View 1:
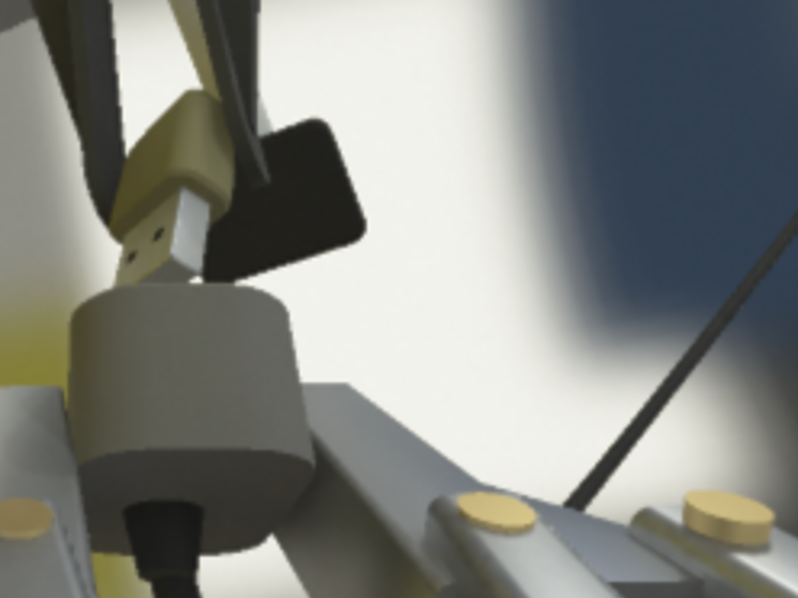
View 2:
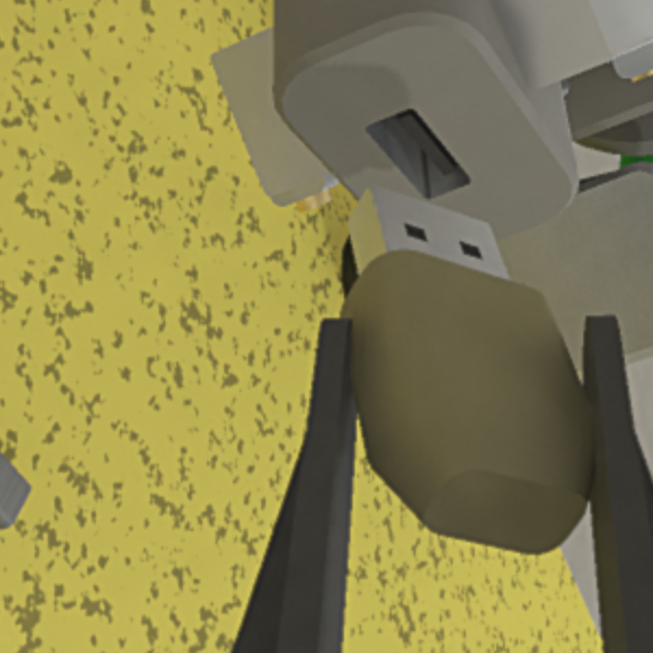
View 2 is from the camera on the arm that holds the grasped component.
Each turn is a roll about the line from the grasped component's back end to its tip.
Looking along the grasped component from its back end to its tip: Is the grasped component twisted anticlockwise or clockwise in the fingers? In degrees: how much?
30° clockwise
